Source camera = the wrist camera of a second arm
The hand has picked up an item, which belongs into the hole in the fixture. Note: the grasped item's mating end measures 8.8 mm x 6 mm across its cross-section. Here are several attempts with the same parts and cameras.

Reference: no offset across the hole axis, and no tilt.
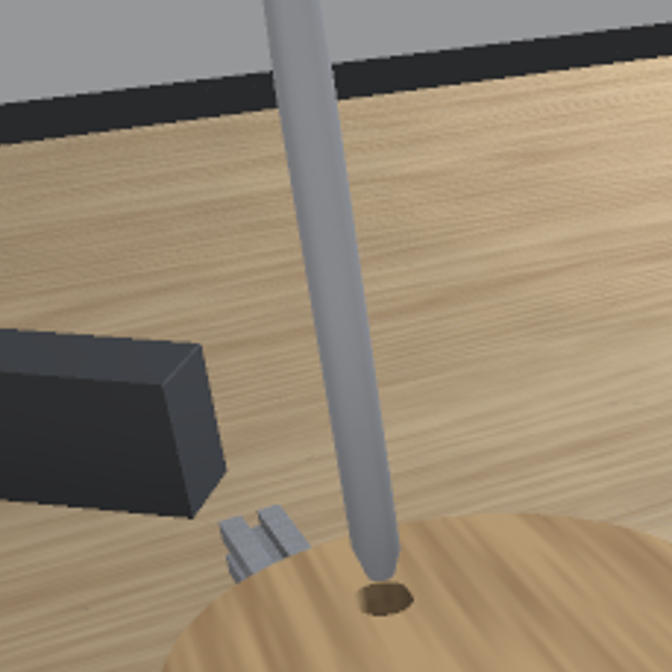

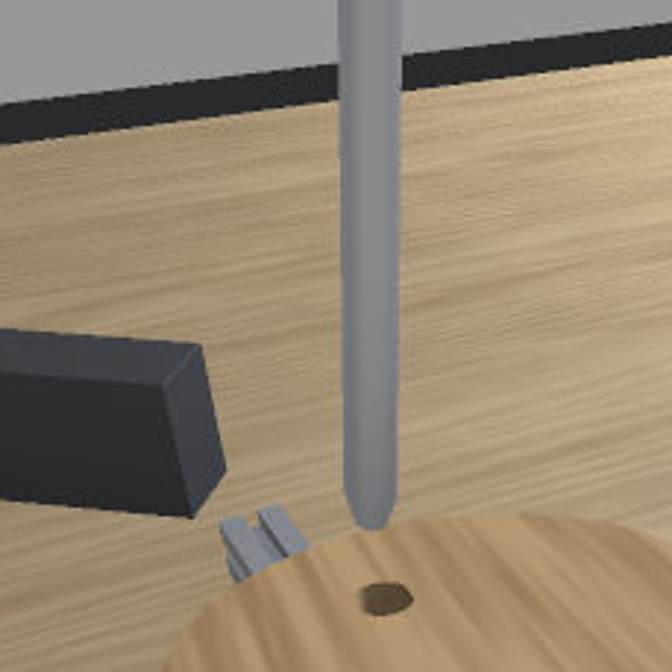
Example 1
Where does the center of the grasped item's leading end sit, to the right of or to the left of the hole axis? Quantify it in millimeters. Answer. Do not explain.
0 mm
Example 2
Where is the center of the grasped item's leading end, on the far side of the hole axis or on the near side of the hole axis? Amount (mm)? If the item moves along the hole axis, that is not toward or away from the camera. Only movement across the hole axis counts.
0 mm
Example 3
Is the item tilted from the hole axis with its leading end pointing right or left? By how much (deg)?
left, 8°
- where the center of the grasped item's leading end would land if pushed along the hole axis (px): [382, 599]
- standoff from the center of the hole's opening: 11 mm

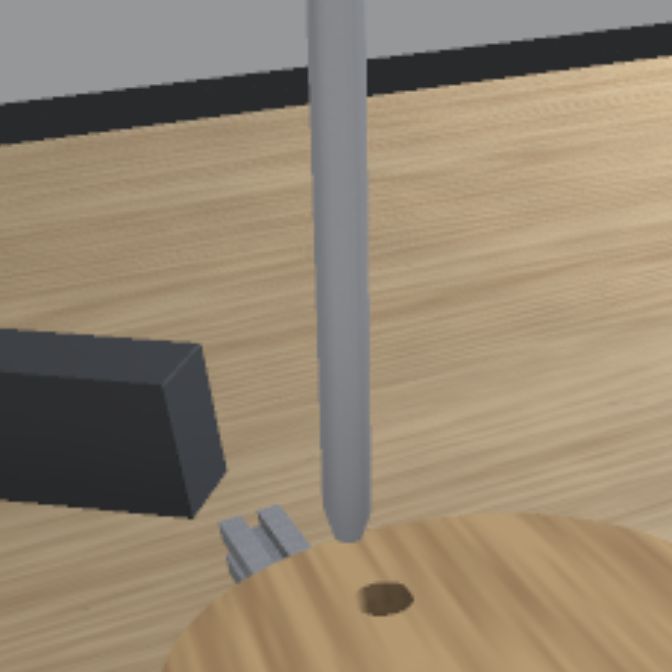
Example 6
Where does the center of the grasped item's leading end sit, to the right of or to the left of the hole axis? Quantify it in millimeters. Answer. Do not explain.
left, 4 mm
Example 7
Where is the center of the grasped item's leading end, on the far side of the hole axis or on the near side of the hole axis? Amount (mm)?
far side, 3 mm
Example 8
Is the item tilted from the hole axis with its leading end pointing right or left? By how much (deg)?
left, 8°
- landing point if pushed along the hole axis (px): [356, 591]
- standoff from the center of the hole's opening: 9 mm

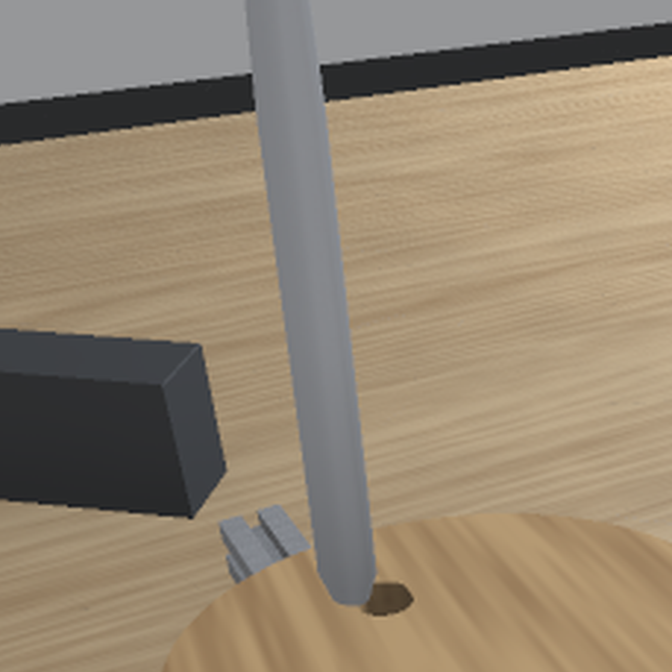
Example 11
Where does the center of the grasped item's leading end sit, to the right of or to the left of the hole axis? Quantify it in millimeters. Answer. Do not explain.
left, 4 mm
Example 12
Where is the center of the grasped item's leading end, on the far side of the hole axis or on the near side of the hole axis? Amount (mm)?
0 mm
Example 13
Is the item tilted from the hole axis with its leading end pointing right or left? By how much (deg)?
left, 2°
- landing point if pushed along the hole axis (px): [351, 604]
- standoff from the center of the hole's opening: 1 mm

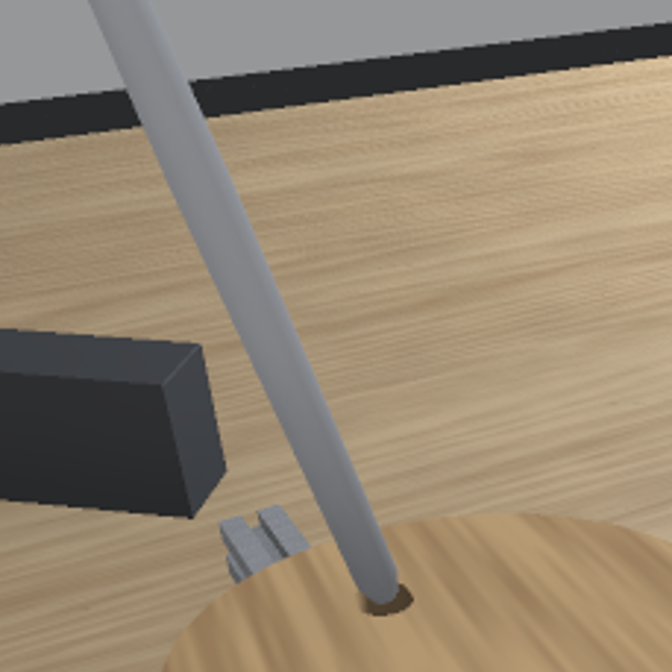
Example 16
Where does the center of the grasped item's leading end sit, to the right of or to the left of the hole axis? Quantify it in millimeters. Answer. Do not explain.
0 mm
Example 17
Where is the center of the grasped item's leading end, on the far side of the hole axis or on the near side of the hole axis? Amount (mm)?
0 mm
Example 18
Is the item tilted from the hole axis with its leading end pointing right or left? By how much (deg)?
right, 12°
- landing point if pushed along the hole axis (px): [383, 597]
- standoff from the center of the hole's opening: 1 mm

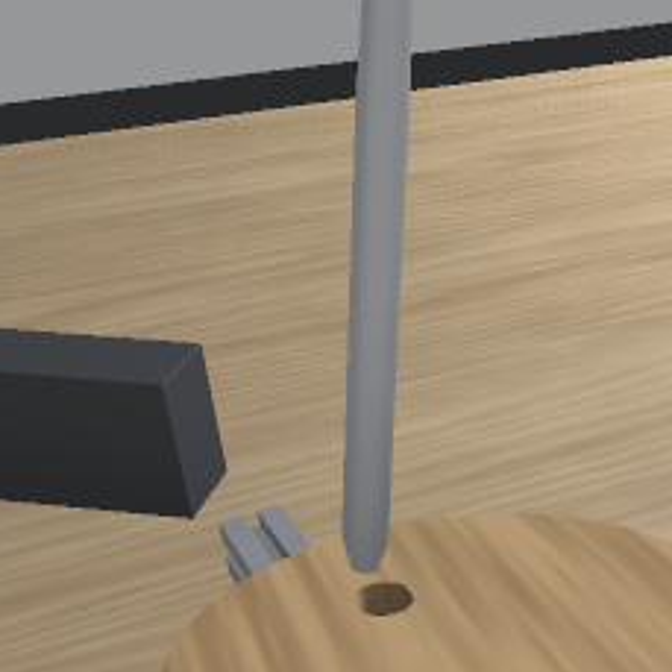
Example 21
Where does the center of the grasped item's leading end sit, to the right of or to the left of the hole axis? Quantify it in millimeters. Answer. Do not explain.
left, 2 mm
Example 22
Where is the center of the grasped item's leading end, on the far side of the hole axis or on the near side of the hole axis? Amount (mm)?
far side, 10 mm
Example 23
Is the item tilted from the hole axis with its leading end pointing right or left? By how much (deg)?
left, 11°
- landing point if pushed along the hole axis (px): [364, 569]
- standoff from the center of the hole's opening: 1 mm

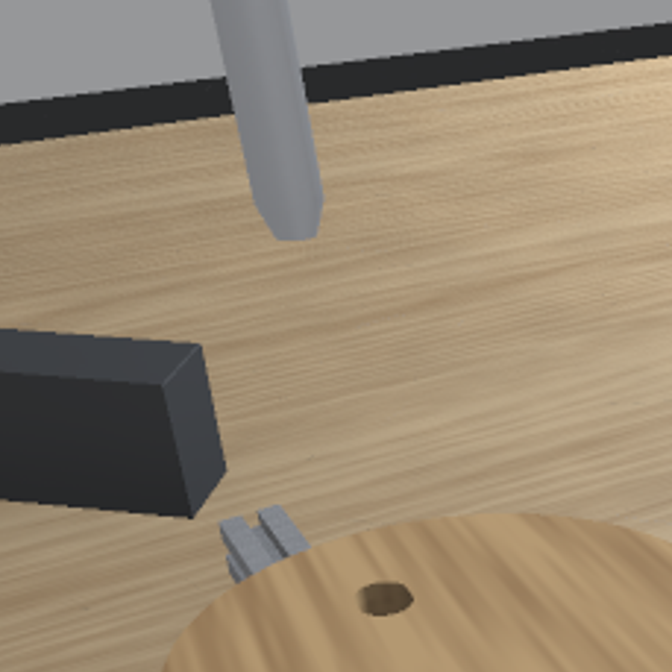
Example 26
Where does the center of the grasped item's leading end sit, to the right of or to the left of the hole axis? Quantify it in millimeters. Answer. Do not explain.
left, 4 mm
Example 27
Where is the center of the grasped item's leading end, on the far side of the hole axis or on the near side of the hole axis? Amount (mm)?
near side, 1 mm
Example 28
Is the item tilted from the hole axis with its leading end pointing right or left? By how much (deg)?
right, 2°
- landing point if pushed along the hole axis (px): [358, 606]
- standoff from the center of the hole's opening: 49 mm

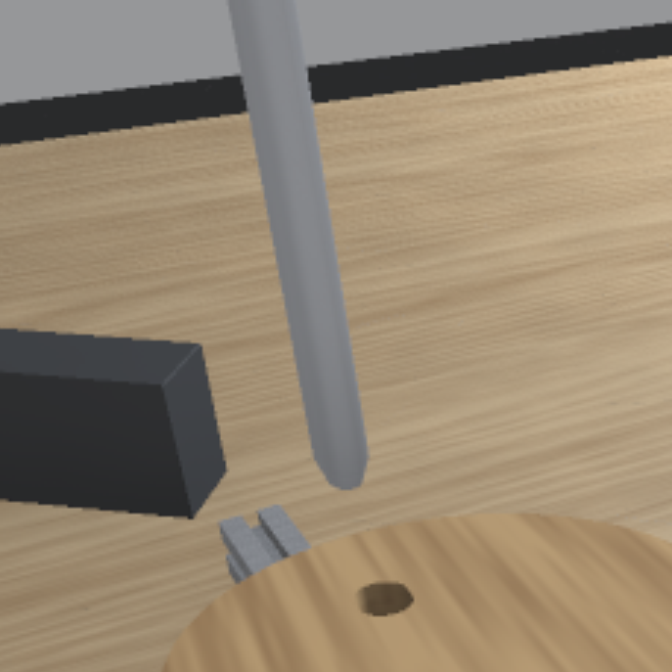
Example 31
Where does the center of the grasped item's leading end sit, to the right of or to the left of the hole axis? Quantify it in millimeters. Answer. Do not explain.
left, 3 mm
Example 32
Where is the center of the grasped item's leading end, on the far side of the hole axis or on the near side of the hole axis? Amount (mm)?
far side, 9 mm
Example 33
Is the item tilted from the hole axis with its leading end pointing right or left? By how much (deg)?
right, 1°
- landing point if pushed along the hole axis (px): [360, 573]
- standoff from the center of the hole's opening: 14 mm
